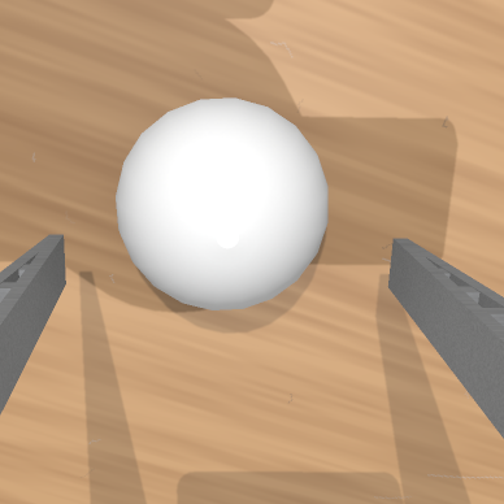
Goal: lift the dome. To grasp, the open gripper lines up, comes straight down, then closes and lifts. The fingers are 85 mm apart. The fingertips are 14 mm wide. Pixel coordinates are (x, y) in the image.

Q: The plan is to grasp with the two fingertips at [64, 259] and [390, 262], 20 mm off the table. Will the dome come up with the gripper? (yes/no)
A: no
